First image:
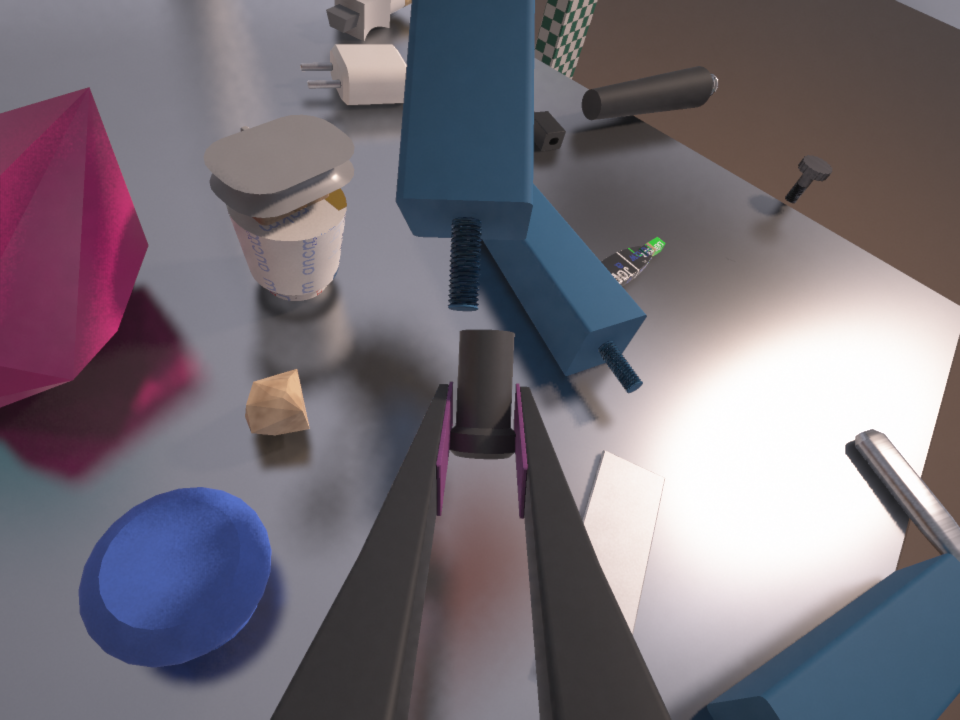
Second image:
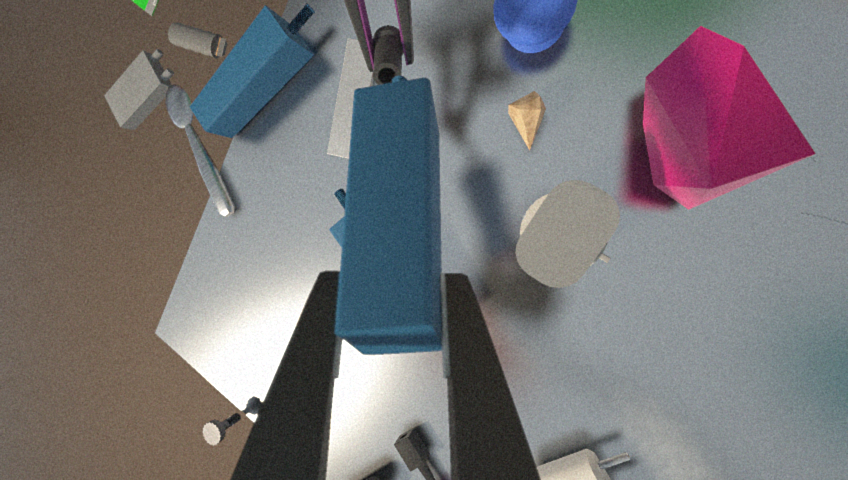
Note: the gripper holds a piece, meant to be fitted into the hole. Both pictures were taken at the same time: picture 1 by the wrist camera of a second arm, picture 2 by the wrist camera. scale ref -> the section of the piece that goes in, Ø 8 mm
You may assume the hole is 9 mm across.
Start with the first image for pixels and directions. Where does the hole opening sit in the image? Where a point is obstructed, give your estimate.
(486, 332)
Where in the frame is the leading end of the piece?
(463, 309)
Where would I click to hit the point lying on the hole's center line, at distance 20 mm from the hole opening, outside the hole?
(490, 253)
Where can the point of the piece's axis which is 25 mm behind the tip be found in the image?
(467, 211)
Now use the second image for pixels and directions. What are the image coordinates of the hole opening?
(387, 76)
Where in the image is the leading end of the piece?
(400, 82)
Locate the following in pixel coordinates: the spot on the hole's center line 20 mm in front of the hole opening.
(385, 103)
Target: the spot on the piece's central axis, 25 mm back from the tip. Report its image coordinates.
(399, 118)
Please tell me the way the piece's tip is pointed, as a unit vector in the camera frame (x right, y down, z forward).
[-0.02, -0.85, 0.52]
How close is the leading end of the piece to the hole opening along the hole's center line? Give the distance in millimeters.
5.7 mm
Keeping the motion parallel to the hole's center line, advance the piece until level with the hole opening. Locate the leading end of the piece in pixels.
(400, 75)
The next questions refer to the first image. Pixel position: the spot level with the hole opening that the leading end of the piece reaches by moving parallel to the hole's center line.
(462, 331)
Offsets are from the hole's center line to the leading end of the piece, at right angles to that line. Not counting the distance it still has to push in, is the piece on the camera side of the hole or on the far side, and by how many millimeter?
On the far side, 0.8 mm.
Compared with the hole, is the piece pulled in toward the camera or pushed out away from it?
Pushed out
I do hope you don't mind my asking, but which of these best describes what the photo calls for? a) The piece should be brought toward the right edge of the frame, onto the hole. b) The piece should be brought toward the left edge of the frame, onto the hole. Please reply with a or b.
a
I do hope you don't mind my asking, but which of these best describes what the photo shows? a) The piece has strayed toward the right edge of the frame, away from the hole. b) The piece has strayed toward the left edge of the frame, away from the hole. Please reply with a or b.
b
